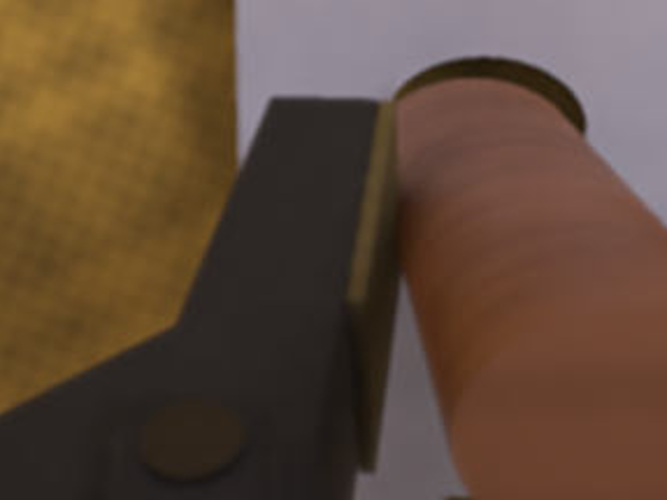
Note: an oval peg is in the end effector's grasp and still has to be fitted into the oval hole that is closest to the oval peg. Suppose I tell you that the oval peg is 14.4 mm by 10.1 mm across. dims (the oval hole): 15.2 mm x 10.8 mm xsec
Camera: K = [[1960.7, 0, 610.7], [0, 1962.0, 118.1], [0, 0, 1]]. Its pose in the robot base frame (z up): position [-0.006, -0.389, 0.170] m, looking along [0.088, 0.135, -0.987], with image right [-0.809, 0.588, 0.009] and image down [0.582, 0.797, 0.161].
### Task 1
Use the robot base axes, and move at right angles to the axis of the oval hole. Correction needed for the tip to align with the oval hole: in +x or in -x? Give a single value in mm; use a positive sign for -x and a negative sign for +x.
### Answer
0.8
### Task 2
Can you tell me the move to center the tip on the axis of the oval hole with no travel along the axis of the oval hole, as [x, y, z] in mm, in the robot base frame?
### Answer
[-0.8, -0.2, 0.0]
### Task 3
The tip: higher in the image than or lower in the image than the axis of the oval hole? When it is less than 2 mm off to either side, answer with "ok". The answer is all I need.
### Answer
ok
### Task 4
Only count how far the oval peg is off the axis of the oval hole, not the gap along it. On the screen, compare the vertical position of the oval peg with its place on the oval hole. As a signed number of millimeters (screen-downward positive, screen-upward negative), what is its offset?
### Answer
+0.6 mm
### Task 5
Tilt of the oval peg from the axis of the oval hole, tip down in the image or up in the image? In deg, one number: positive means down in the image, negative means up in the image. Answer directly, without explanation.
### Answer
0
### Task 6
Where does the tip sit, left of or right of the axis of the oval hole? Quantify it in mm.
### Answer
Left, 0.5 mm
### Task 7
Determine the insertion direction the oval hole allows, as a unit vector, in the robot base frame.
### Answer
[0.00, 0.00, -1.00]
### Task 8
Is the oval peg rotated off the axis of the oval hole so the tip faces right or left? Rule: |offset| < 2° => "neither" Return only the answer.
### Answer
Left
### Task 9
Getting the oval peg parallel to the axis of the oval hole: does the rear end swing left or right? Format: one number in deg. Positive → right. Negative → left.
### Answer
-9
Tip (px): (473, 148)
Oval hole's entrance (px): (484, 128)
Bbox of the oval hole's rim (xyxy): [383, 56, 586, 199]
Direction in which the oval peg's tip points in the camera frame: [-0.16, -0.15, 0.98]
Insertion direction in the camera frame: [-0.01, -0.16, 0.99]
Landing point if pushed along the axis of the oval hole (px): (477, 136)
